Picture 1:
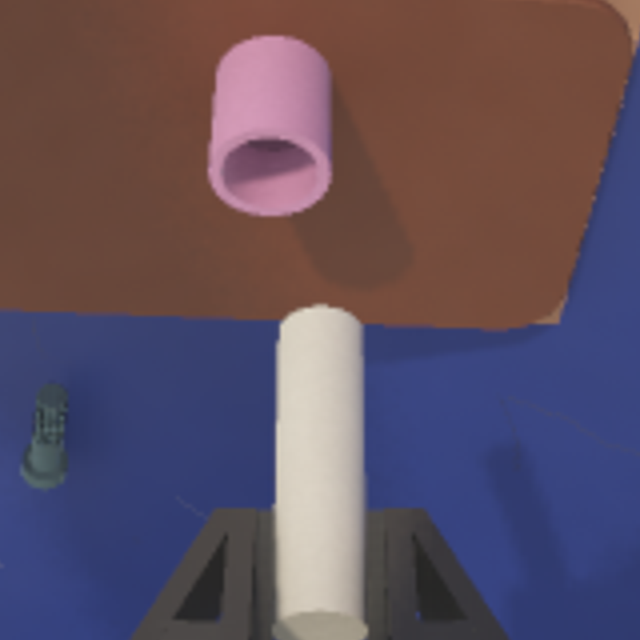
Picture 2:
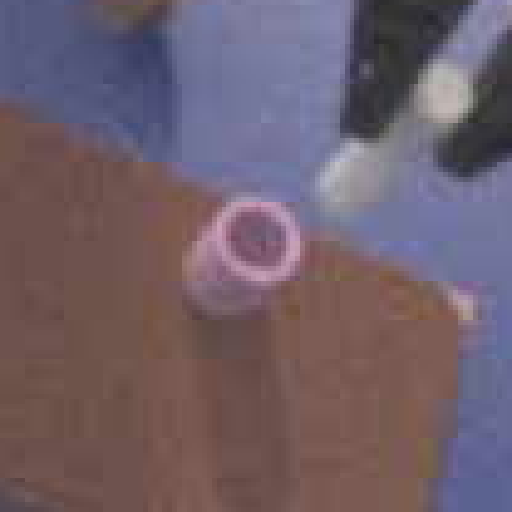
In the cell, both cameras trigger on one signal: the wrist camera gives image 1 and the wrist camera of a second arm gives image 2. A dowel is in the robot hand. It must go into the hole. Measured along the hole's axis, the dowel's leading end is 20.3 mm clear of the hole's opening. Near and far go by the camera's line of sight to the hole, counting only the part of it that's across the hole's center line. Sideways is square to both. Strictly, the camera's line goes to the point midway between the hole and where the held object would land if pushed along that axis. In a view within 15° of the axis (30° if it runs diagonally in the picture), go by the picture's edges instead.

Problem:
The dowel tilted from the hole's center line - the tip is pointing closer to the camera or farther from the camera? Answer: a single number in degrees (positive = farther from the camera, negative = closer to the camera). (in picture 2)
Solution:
1
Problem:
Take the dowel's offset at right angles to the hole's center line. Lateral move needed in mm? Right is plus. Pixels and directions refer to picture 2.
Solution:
-5 mm
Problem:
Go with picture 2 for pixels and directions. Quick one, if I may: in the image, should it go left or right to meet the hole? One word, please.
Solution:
left
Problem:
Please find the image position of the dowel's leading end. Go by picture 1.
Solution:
(320, 332)
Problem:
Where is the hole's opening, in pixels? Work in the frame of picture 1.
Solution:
(269, 173)
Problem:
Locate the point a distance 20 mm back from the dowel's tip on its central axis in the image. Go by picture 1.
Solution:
(320, 520)
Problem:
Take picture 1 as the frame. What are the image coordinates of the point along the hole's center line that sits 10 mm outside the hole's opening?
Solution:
(267, 246)
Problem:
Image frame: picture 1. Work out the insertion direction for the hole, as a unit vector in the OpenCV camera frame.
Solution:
[0.00, -0.79, 0.61]
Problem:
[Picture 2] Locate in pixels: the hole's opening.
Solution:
(258, 238)
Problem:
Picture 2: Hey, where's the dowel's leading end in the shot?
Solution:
(345, 193)
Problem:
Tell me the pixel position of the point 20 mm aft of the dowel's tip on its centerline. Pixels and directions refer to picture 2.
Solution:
(406, 128)
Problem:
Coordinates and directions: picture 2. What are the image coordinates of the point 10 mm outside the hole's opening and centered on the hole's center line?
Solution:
(282, 209)
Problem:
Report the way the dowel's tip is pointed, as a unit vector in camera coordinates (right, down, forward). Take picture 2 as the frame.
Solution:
[-0.41, 0.44, 0.80]
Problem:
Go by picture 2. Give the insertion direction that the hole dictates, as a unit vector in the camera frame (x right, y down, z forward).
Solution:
[-0.41, 0.46, 0.79]
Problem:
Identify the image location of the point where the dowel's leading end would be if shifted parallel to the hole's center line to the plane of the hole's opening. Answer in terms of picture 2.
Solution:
(291, 254)
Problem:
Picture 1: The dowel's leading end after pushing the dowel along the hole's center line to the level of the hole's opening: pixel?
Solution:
(321, 177)
